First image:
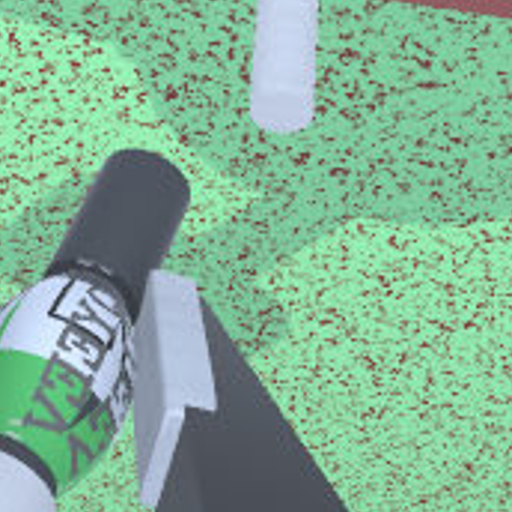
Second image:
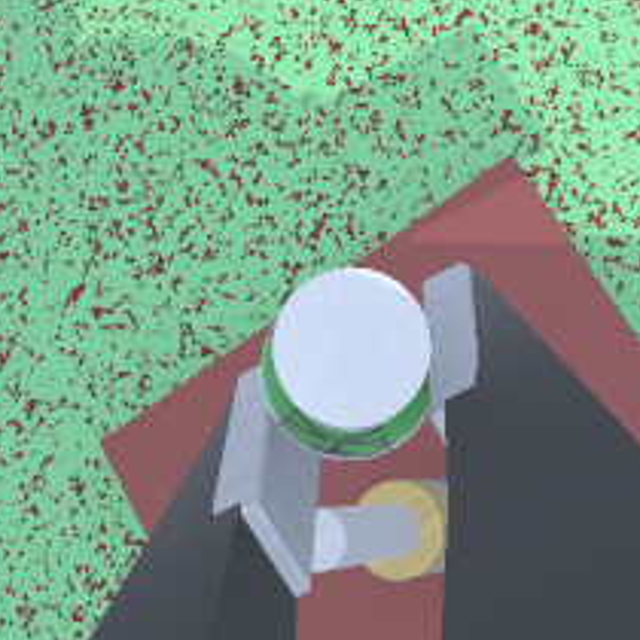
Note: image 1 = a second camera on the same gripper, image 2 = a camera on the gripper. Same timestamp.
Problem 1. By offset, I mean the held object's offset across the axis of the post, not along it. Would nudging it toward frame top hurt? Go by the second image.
Yes

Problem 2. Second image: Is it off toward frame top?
Yes

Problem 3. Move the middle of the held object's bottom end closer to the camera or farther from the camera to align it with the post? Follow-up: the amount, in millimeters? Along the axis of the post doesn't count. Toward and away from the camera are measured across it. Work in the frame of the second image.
farther, 5.0 mm

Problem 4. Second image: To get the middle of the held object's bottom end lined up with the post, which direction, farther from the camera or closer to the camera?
farther

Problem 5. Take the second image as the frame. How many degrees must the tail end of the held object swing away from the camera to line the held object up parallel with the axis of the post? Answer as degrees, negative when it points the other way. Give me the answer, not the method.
17
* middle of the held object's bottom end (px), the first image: x=146, y=184
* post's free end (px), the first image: x=281, y=113
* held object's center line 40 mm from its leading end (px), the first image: x=32, y=412
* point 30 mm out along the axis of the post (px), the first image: x=269, y=317
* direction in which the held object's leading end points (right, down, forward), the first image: [0.35, -0.55, 0.75]
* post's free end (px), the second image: x=317, y=540
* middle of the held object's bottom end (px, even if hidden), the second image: x=348, y=385
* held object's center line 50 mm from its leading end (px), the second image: x=350, y=360
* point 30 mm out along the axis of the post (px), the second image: x=237, y=549
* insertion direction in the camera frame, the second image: [0.26, 0.26, 0.93]
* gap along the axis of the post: 4.5 mm
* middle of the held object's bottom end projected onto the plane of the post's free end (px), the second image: x=358, y=386
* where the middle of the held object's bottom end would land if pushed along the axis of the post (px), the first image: x=149, y=157

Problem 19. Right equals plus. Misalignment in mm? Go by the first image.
-16.8 mm

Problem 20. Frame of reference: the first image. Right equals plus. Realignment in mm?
16.8 mm
